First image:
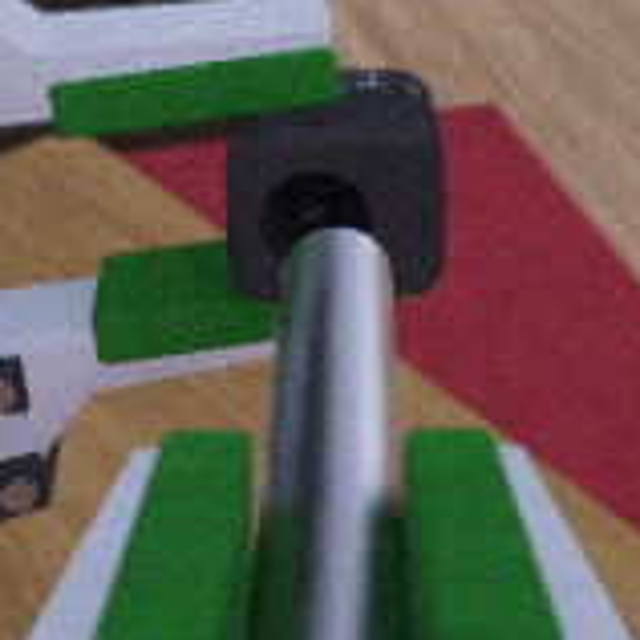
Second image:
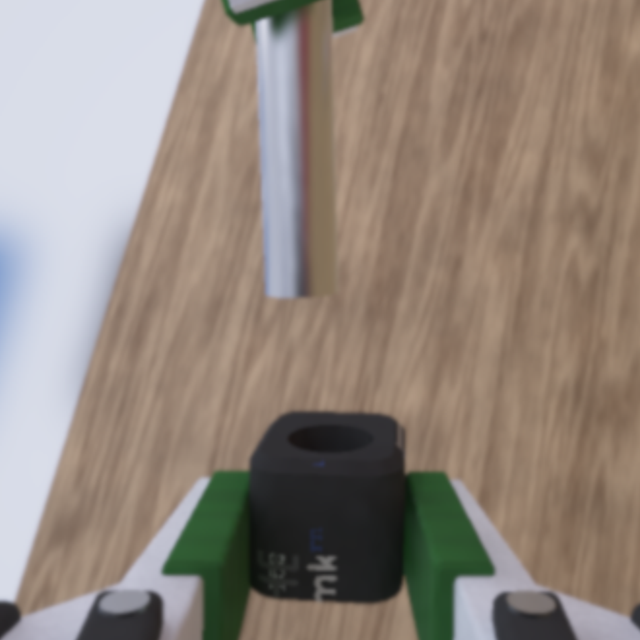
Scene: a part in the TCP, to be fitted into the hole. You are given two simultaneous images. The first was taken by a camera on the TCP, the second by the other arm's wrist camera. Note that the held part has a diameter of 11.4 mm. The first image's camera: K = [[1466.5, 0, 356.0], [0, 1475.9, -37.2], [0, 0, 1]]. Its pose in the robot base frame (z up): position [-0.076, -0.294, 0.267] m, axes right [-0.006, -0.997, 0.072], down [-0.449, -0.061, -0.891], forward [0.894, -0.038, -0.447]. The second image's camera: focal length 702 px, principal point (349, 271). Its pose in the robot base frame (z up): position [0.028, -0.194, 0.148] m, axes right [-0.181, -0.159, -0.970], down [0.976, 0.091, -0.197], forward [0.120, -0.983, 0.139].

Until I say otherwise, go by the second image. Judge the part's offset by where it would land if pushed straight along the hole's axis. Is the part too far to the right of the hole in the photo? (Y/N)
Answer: N
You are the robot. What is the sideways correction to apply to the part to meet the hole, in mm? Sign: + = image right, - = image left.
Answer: +4.4 mm
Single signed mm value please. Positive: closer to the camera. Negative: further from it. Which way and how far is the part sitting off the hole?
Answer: -3.0
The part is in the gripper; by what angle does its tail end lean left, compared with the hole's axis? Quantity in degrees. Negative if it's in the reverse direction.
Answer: 2
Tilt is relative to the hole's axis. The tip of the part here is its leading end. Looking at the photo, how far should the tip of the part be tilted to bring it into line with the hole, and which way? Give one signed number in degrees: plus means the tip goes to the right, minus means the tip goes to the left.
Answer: -2°
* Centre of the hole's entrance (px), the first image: (315, 222)
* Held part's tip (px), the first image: (336, 278)
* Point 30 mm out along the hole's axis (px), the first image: (313, 359)
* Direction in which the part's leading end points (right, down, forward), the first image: [0.00, -0.26, 0.97]
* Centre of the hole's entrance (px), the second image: (330, 437)
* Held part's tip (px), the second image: (302, 292)
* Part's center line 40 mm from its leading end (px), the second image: (294, 28)
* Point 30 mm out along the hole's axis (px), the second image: (331, 244)
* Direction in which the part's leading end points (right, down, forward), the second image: [0.02, 0.99, 0.11]
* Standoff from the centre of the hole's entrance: 22.3 mm
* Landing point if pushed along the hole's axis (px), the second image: (302, 431)
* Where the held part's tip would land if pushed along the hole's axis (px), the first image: (335, 185)
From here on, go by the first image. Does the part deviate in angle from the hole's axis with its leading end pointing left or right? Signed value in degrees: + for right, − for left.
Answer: 1
